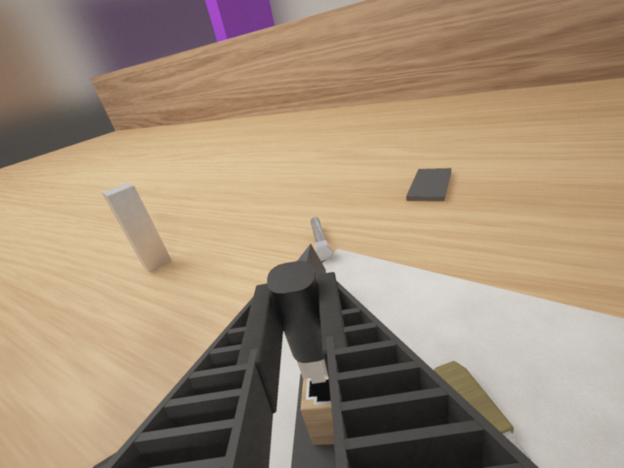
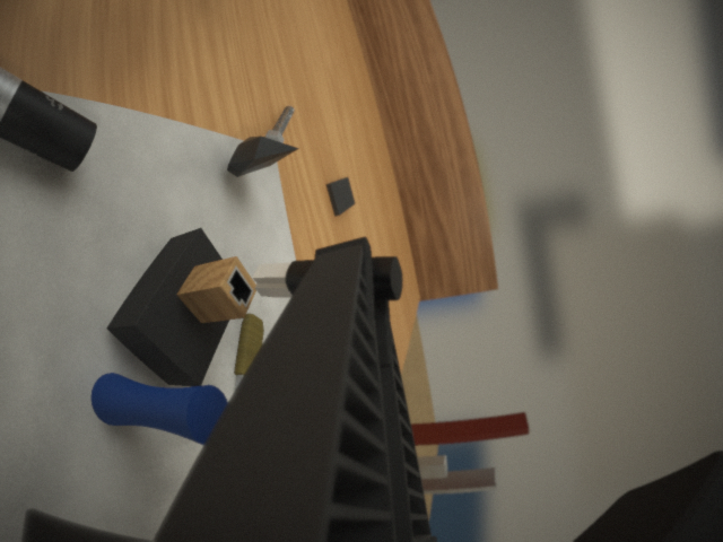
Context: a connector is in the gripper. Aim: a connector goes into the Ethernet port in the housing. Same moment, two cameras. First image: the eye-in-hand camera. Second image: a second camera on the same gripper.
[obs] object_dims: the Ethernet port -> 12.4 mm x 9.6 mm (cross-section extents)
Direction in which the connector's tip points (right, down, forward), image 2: [-0.92, 0.02, 0.39]
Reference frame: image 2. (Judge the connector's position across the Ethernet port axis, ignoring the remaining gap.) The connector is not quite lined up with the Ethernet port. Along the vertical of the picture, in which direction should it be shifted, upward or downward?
Downward
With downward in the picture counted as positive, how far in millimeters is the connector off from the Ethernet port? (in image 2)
-0.7 mm
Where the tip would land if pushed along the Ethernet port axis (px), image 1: (322, 386)
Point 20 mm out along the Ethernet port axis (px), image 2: (283, 279)
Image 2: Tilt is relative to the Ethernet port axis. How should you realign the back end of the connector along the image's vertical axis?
Tilt it up
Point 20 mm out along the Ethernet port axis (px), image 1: (314, 354)
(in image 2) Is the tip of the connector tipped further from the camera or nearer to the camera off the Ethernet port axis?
Further
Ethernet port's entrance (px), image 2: (240, 286)
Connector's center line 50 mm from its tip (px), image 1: (291, 280)
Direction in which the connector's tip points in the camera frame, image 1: [0.16, 0.77, 0.62]
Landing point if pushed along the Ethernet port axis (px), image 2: (240, 285)
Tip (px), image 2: (263, 280)
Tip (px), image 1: (317, 368)
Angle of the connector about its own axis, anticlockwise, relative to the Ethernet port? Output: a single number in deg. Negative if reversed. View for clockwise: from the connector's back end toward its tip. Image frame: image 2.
6
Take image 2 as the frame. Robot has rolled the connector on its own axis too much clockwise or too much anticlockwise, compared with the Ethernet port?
anticlockwise
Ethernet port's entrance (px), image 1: (324, 387)
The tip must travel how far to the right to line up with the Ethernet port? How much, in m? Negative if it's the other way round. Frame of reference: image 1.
0.0004
